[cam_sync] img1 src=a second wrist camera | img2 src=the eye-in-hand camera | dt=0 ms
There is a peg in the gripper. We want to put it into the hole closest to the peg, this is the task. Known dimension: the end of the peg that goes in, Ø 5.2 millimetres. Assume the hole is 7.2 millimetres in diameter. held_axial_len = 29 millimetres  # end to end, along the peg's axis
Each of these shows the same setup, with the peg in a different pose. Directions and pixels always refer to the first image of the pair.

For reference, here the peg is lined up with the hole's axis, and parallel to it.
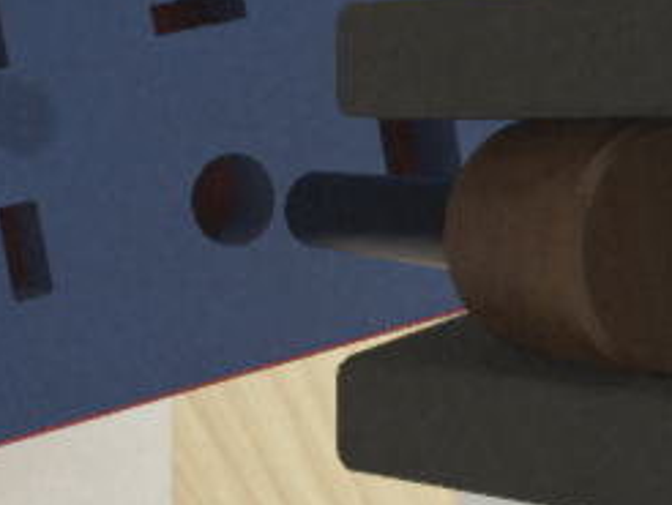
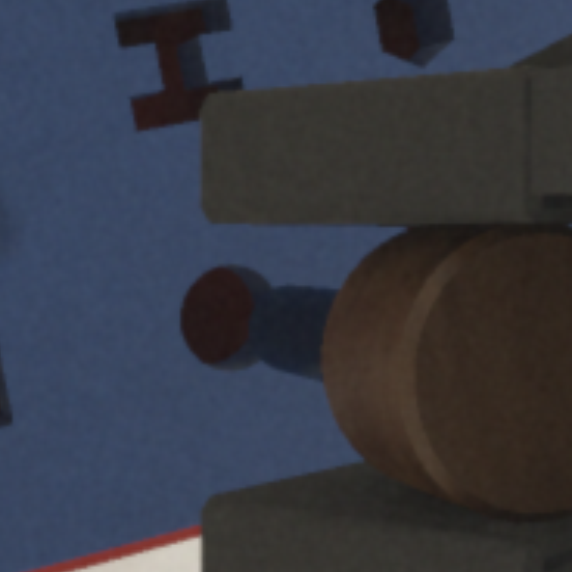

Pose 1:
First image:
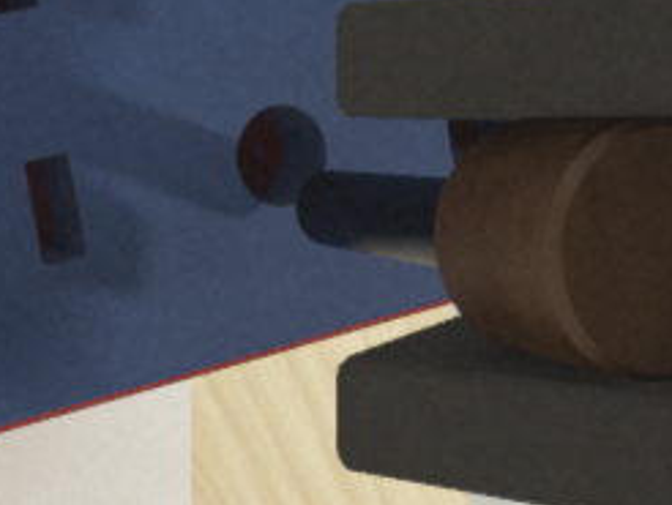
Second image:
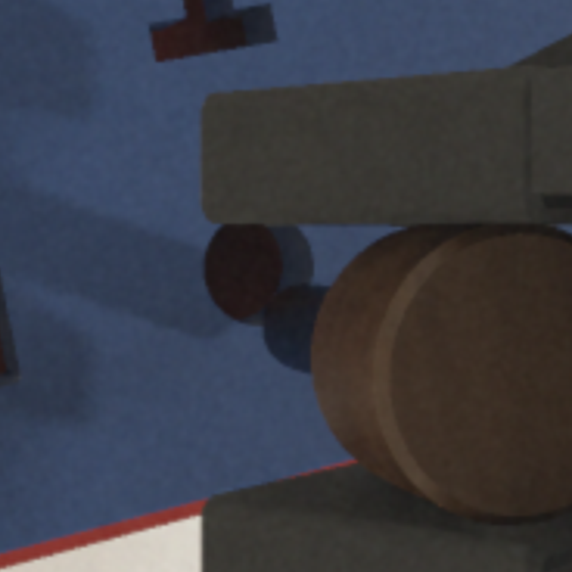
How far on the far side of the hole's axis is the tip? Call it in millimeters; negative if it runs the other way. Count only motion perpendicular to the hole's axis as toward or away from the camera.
1.9

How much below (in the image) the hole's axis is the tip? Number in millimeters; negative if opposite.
3.3
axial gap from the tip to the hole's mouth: 3.3 mm

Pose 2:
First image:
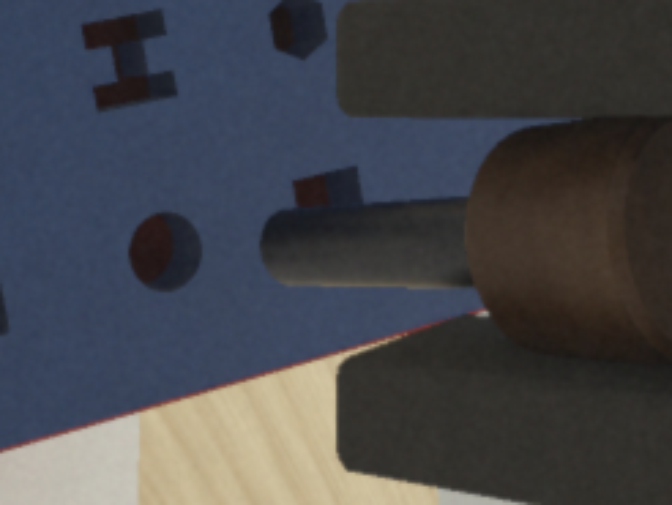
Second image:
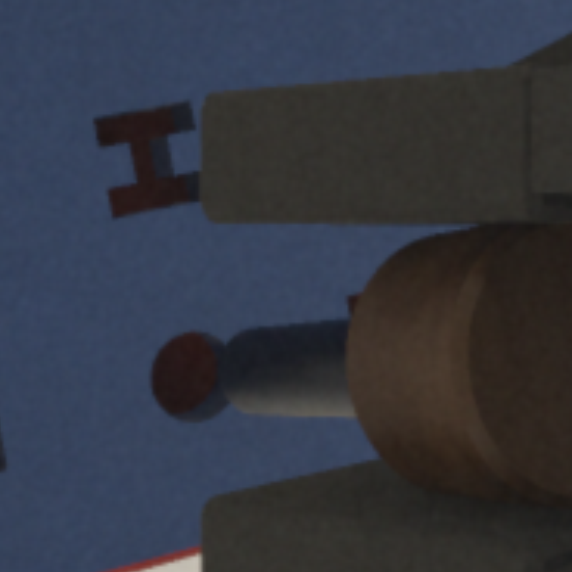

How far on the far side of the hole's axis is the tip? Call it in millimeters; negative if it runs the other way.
-4.5

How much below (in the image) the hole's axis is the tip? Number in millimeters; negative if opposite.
-2.2
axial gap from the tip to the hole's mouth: 26.8 mm

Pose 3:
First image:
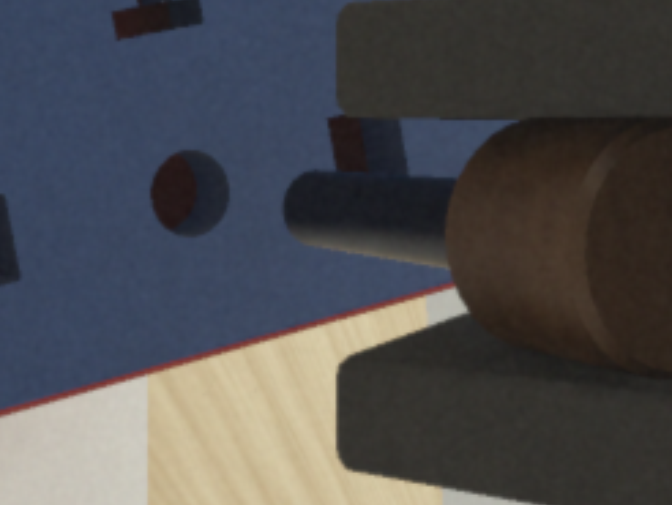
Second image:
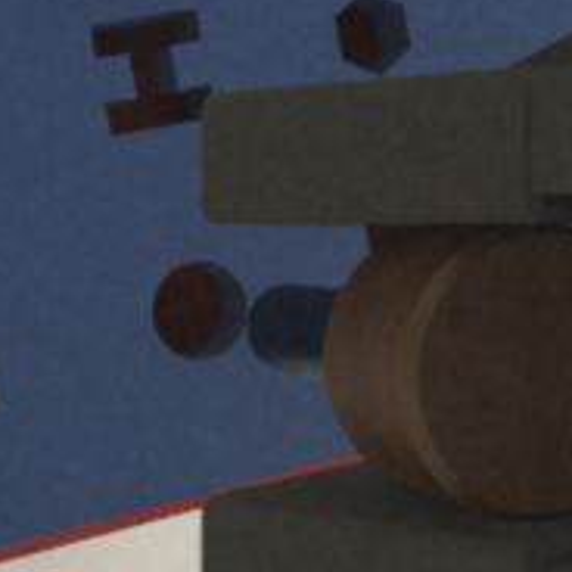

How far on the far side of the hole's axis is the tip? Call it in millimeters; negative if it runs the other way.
0.0

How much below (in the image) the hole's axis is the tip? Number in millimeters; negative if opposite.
0.1
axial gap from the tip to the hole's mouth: 18.0 mm

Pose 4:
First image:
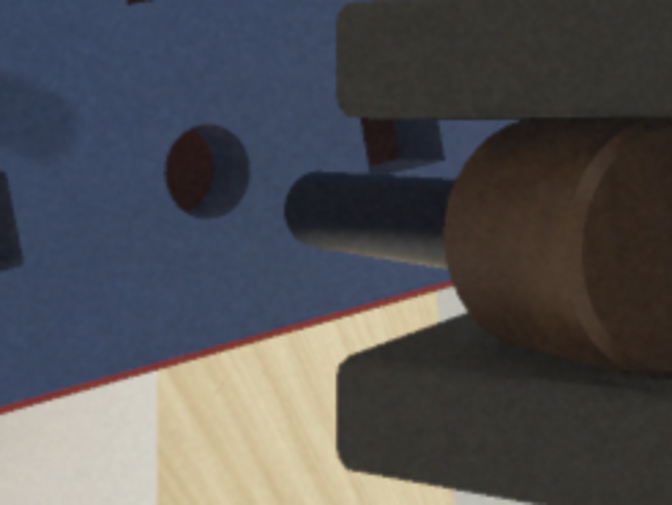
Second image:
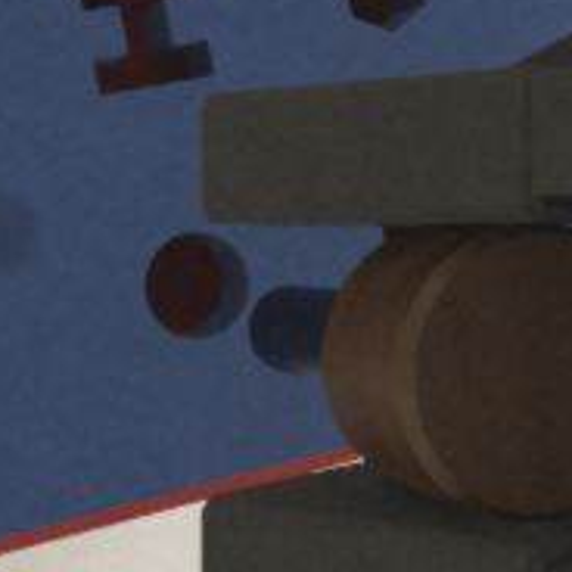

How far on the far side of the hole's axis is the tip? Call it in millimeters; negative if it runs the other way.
2.8

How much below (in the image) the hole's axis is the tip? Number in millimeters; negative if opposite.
2.0
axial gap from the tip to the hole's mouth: 10.5 mm

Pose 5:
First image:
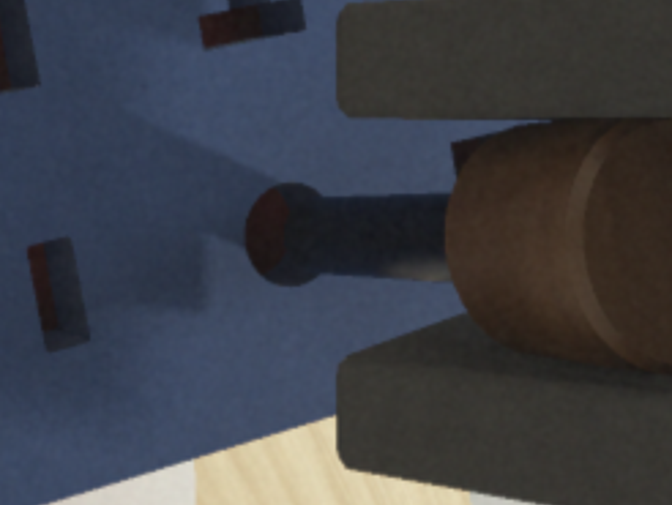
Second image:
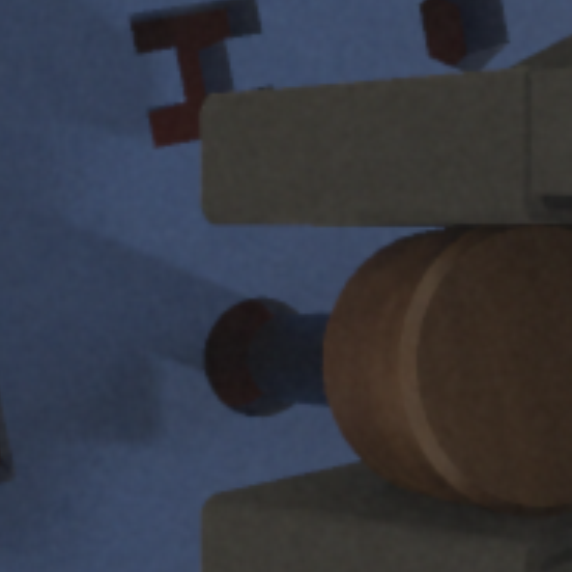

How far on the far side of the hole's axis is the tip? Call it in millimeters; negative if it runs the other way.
1.4

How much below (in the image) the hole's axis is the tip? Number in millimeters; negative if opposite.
-0.2
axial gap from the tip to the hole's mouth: 0.9 mm
